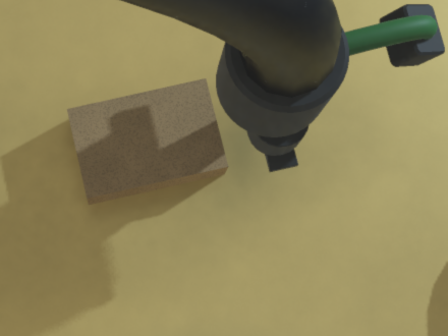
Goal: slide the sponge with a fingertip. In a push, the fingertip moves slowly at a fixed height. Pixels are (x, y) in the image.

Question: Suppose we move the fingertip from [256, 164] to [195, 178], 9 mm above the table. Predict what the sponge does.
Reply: It slides, and turns clockwise by about 15° (seen from above).
